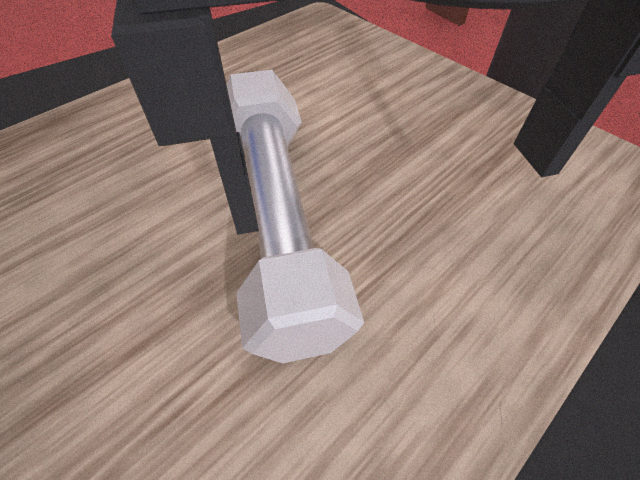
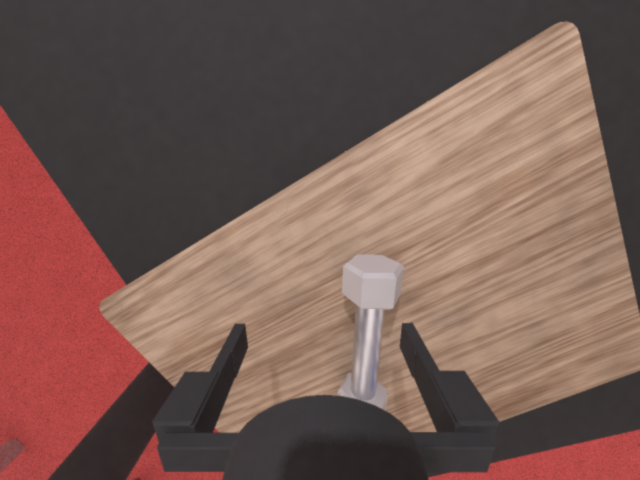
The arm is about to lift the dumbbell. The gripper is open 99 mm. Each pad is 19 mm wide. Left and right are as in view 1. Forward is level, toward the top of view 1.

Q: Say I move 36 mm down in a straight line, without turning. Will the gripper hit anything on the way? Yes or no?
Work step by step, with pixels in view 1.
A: Path of the gripper's tip: (398, 183) to (383, 244)
Height above the table: 68 mm to 32 mm
After 27 mm, a finger hits the dumbbell at (264, 260).
Answer: Yes
